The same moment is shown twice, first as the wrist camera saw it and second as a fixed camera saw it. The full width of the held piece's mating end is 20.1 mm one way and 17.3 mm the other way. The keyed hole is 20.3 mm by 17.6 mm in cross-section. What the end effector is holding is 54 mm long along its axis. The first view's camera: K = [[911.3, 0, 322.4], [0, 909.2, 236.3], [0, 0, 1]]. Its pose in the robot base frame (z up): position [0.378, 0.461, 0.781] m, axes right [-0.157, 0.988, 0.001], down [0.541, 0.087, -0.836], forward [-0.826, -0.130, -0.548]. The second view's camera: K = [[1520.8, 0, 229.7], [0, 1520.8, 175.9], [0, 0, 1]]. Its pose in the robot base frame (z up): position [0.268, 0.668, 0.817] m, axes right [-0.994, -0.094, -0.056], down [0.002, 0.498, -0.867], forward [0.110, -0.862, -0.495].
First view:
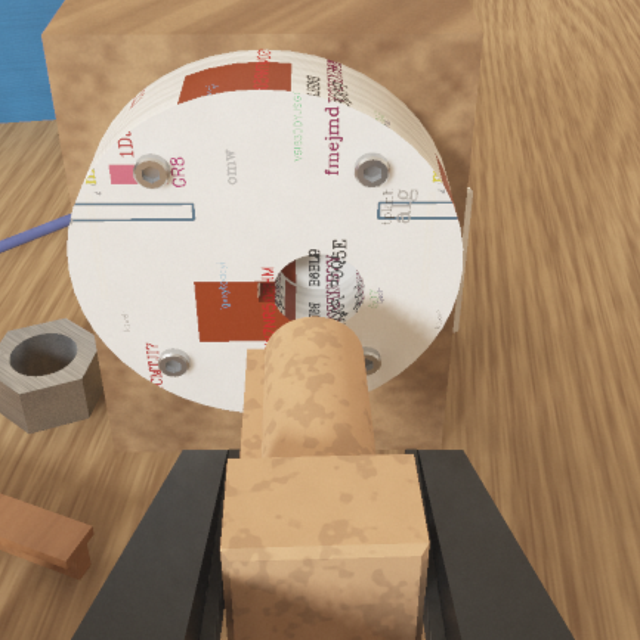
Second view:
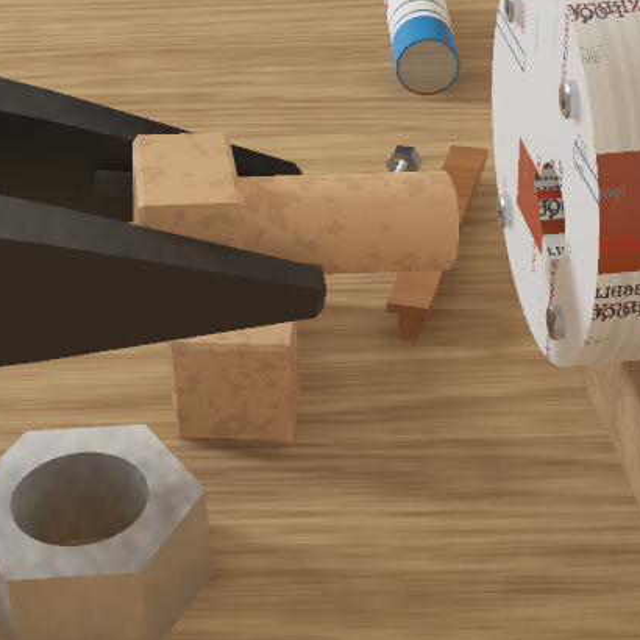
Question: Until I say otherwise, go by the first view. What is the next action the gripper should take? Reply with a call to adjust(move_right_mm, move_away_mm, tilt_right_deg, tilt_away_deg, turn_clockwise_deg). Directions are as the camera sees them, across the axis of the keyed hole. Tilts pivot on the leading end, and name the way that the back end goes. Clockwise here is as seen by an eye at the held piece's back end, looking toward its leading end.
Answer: adjust(1.1, -0.4, -1, 4, 0)

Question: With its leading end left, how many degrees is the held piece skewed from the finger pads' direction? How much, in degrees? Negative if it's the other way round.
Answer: 2.0
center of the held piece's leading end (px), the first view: (313, 356)
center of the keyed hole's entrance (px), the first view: (319, 292)
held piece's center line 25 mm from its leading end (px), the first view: (318, 456)
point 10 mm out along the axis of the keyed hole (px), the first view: (319, 325)
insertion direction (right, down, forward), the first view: [-0.01, -0.55, 0.84]
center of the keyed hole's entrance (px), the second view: (551, 212)
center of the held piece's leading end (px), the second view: (447, 220)
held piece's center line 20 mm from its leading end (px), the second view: (334, 224)
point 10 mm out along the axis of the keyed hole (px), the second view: (494, 217)
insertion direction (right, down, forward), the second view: [1.00, -0.09, 0.04]
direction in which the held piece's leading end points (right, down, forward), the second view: [1.00, -0.03, 0.09]
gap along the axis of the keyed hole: 1.8 cm
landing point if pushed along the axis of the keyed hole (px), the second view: (549, 211)
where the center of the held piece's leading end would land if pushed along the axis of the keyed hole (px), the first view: (313, 293)
